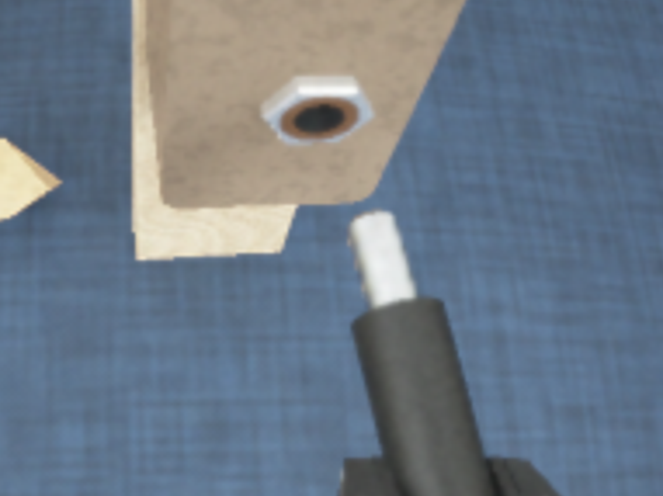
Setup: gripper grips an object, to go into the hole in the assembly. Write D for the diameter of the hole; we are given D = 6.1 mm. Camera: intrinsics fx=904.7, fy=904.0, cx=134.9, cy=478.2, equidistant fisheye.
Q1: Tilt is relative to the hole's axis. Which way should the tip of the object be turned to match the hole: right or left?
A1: Right
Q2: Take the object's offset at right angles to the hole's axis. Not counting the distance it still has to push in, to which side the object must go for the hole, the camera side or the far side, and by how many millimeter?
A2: To the far side, 4.4 mm.
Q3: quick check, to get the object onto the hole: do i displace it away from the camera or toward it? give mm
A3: away from the camera, 4.4 mm
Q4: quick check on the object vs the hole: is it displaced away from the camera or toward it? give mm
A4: toward the camera, 4.4 mm
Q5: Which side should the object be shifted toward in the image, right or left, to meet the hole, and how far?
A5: Left, 3.2 mm
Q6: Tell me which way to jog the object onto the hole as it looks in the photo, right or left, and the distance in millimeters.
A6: Left, 3.2 millimeters
